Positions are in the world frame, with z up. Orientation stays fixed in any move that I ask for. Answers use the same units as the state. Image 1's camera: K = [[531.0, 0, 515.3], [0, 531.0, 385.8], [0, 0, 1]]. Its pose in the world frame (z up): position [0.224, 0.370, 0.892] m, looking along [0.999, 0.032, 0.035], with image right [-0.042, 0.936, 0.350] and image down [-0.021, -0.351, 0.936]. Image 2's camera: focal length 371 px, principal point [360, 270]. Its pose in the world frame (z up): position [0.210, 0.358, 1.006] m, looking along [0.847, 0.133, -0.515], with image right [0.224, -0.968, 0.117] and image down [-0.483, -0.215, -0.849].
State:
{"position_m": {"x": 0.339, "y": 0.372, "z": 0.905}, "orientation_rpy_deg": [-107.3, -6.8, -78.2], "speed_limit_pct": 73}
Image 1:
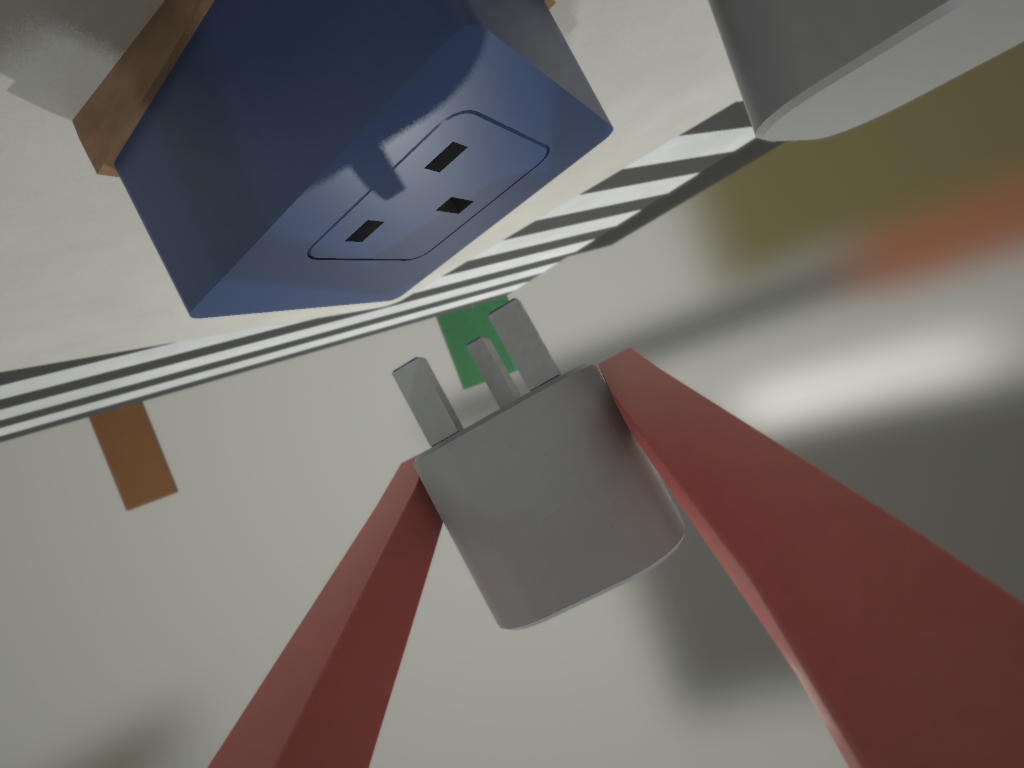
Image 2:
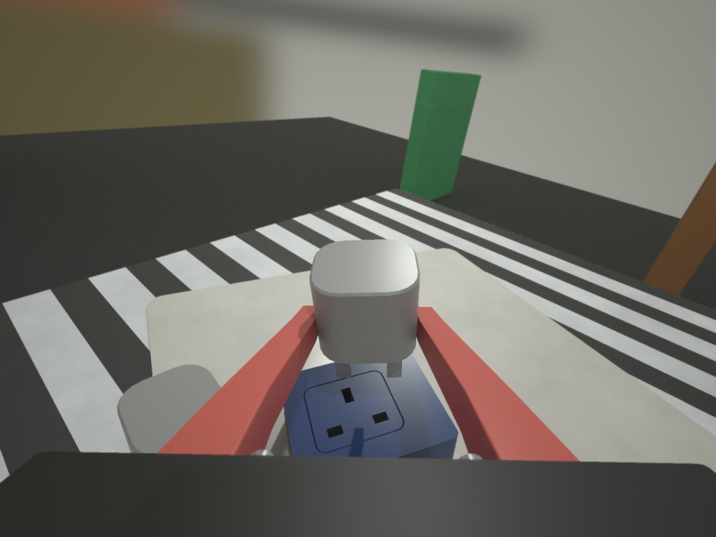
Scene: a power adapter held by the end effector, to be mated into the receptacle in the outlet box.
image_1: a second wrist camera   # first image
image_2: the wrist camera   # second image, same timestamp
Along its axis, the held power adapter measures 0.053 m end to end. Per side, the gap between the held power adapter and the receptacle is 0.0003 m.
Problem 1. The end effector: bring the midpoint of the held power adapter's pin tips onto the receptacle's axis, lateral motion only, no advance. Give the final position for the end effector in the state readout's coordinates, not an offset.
{"x": 0.329, "y": 0.378, "z": 0.903}
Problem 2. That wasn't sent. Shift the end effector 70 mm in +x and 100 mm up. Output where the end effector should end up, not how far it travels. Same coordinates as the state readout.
{"x": 0.409, "y": 0.372, "z": 1.005}
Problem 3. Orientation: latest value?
[-107.3, -6.8, -78.2]
